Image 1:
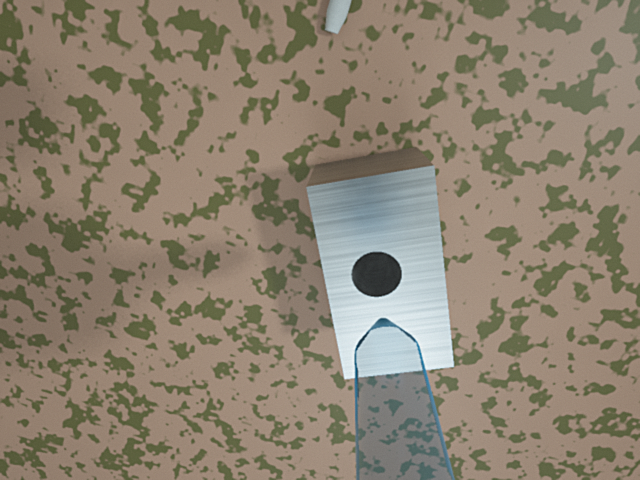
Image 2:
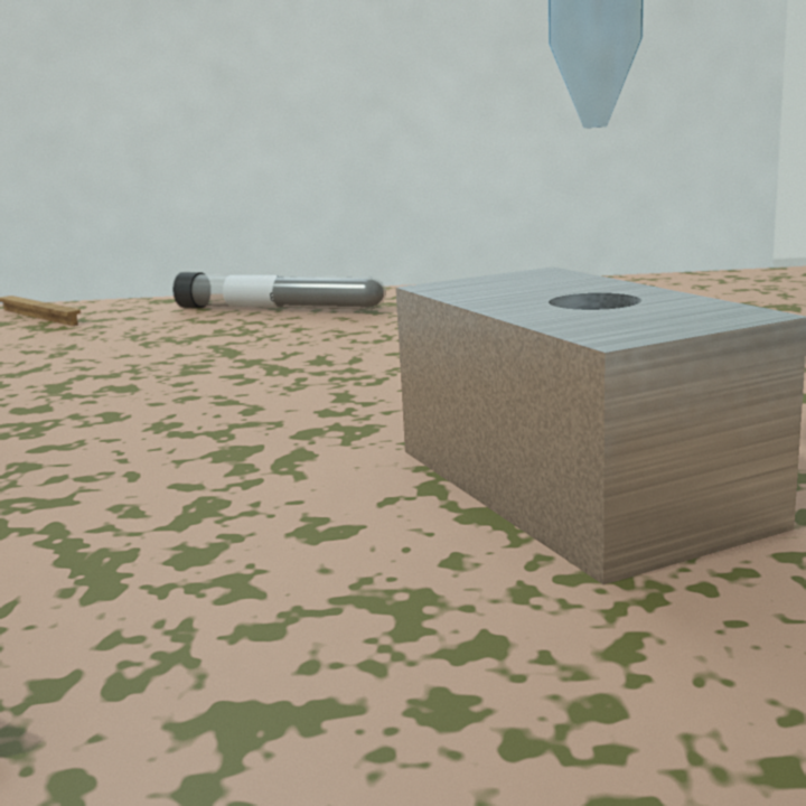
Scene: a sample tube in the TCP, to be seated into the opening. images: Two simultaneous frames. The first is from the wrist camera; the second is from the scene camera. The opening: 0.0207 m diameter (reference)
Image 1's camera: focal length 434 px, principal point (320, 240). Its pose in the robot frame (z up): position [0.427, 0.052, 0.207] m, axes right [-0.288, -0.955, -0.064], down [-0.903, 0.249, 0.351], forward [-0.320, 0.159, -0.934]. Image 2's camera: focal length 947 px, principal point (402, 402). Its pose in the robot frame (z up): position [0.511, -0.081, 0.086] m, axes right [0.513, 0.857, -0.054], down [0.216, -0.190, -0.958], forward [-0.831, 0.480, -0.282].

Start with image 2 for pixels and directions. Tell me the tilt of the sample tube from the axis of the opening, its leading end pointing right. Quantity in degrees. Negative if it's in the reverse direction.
0
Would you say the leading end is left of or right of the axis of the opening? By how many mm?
0.0 mm
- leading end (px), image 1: (383, 323)
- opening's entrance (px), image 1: (376, 274)
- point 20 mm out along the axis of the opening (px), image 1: (379, 298)
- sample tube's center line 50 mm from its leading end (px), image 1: (399, 444)
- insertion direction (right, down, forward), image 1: [0.06, -0.35, 0.93]
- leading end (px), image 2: (595, 127)
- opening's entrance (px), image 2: (594, 300)
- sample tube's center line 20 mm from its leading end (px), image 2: (595, 27)
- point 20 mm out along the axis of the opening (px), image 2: (594, 210)
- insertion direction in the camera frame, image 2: [0.05, 0.96, 0.28]
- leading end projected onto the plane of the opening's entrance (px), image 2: (594, 300)
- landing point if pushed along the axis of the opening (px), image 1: (376, 274)
